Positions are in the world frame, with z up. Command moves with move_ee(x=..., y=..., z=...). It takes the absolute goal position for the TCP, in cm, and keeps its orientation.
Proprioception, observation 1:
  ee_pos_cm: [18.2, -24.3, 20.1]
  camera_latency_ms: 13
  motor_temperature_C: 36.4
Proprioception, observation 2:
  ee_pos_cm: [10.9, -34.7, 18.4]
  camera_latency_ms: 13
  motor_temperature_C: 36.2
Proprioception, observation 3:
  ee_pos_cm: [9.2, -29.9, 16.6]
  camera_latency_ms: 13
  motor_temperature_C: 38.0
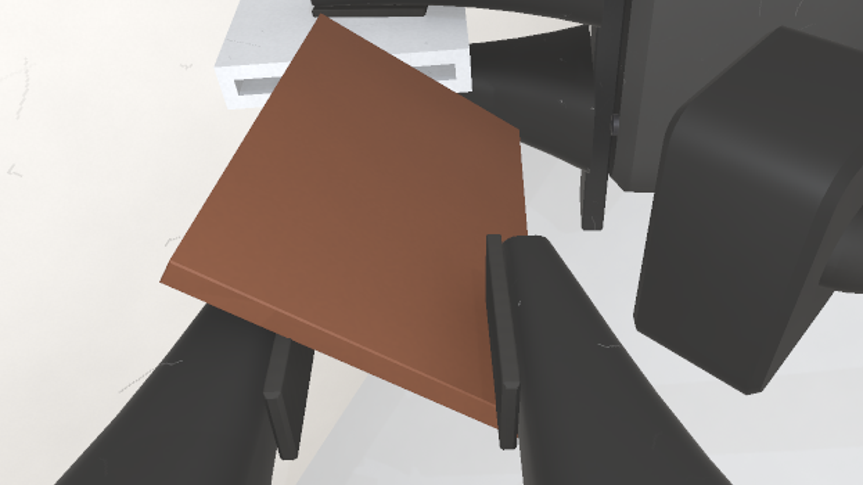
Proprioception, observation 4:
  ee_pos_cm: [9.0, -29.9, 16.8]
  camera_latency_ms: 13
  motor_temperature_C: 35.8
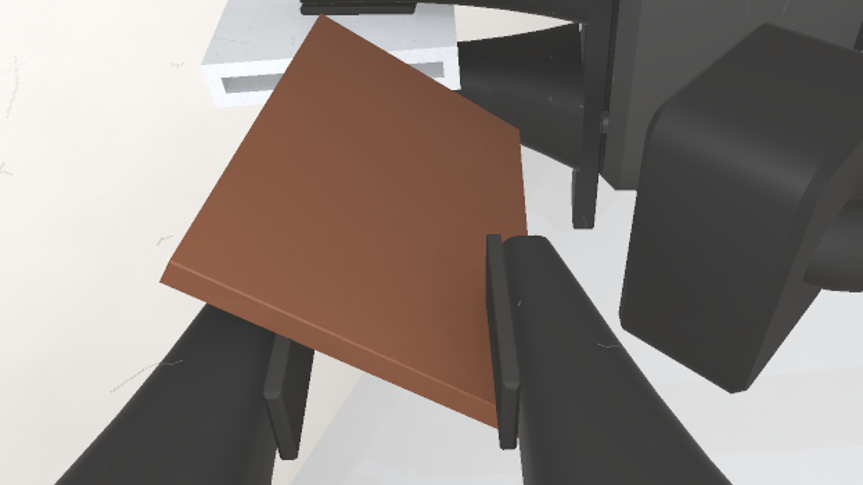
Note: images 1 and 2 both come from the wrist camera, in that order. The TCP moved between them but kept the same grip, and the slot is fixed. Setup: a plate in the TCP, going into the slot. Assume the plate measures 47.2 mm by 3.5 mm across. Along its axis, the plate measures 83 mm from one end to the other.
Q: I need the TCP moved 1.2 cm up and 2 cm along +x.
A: move_ee(x=11.0, y=-29.9, z=18.0)
